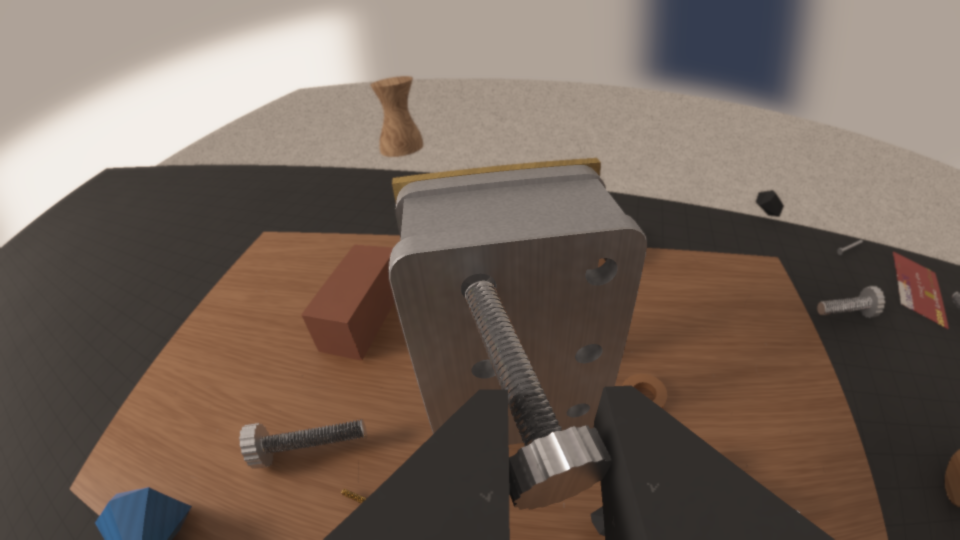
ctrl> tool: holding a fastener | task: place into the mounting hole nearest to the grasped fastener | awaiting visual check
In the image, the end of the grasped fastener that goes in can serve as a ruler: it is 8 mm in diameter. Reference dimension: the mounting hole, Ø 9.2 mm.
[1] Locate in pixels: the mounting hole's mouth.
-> (478, 287)
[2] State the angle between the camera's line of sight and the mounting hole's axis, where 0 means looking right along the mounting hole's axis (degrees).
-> 40.2°
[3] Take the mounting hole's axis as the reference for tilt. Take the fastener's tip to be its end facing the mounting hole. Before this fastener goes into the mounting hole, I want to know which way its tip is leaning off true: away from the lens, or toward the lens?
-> Toward the lens
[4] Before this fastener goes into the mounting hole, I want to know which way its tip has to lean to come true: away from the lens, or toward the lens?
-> Away from the lens
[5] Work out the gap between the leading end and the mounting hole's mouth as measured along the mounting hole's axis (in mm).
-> 2.6 mm
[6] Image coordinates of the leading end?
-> (479, 291)
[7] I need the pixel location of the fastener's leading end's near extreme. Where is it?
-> (477, 280)
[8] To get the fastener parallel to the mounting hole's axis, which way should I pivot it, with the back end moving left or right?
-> Left
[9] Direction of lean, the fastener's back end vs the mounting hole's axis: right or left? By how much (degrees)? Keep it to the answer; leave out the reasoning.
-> Right, 9.8°
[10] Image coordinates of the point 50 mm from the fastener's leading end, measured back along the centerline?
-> (559, 474)
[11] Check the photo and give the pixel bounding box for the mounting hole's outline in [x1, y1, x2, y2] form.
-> [460, 273, 496, 301]
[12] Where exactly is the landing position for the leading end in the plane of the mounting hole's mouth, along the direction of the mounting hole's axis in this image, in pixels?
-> (478, 285)
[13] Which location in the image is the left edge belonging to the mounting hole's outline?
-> (460, 290)
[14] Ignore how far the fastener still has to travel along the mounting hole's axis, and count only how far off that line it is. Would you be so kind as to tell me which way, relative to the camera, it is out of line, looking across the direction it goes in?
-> Toward the camera
